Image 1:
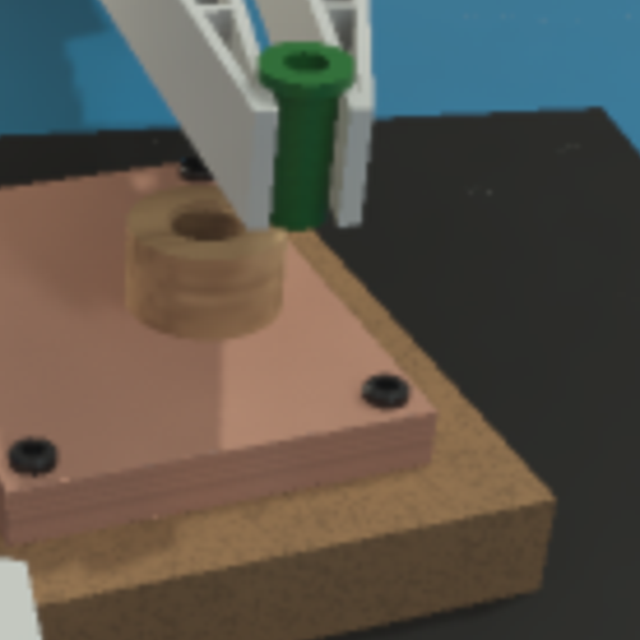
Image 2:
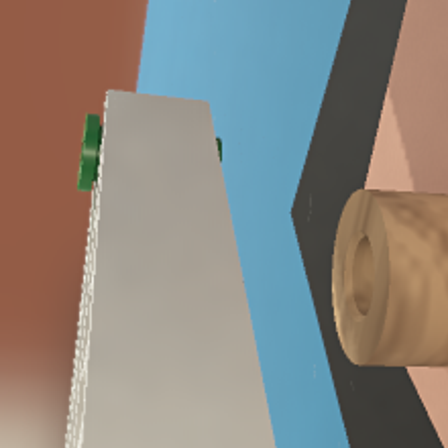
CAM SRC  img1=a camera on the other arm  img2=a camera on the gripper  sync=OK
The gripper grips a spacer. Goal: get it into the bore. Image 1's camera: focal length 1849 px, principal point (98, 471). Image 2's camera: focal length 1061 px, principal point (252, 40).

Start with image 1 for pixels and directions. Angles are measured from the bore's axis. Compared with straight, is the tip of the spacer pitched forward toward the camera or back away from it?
The tip is pitched back away from the camera.

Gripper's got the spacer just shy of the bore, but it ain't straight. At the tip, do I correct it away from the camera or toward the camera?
Toward

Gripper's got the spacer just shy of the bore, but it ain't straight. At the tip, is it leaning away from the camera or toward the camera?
Away

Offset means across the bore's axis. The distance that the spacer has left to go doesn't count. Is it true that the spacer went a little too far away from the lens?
No

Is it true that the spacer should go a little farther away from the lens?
Yes

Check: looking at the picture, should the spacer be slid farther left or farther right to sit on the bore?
Farther left

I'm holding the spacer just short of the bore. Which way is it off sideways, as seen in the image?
Right.
